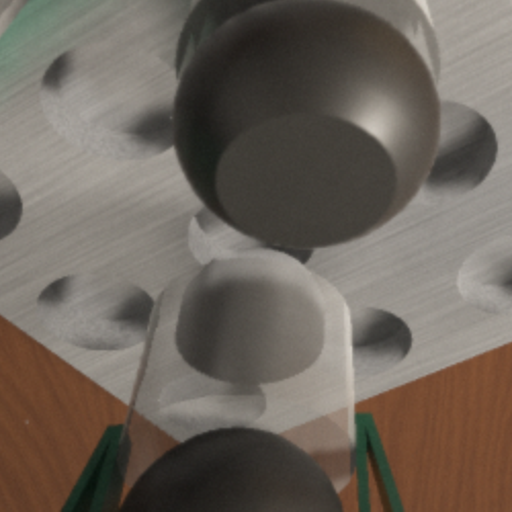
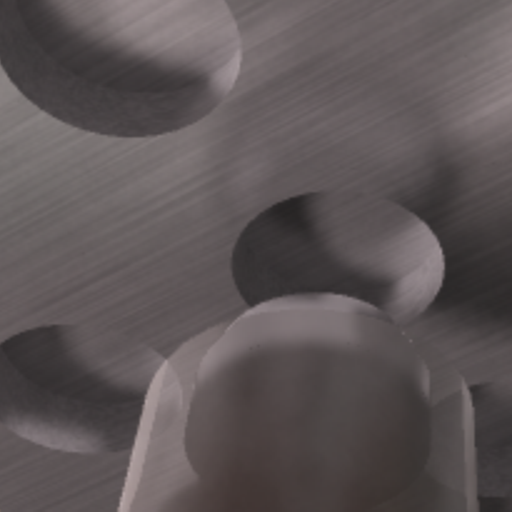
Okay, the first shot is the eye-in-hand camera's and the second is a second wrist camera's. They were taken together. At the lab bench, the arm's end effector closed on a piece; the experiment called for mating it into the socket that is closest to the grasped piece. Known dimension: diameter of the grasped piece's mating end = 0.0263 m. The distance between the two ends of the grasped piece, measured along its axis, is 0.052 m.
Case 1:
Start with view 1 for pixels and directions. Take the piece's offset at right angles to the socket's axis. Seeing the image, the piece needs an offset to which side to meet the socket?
The left

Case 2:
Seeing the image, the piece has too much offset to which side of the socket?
The right

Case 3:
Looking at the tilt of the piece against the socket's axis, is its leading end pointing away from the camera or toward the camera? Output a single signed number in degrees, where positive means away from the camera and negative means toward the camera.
0

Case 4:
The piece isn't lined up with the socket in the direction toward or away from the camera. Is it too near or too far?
Too near

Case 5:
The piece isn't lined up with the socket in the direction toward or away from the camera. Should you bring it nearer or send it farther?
Farther

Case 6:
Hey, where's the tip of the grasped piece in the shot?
x=255, y=287

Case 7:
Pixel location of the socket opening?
x=252, y=239

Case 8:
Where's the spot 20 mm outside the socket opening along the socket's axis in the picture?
x=242, y=325

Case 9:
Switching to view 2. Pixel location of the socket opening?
x=338, y=269

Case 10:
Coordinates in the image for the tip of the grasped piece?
x=316, y=358

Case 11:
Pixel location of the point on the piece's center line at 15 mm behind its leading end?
x=305, y=480

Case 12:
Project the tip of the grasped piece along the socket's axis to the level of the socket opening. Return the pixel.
x=324, y=274

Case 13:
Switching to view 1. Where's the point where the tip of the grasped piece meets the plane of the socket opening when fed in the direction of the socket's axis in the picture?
x=260, y=236
